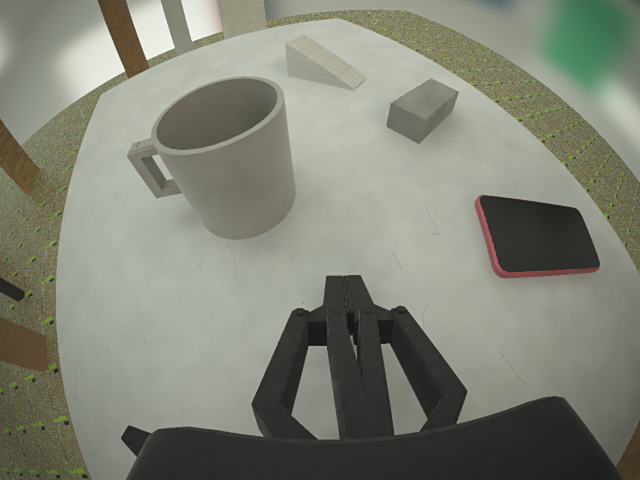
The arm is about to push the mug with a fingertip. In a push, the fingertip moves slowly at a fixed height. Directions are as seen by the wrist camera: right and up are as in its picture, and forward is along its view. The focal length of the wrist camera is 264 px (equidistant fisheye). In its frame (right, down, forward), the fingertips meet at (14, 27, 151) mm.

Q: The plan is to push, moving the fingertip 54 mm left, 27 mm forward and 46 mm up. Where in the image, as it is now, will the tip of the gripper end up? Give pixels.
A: (261, 212)

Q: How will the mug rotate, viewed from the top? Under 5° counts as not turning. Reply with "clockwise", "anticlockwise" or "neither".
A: neither
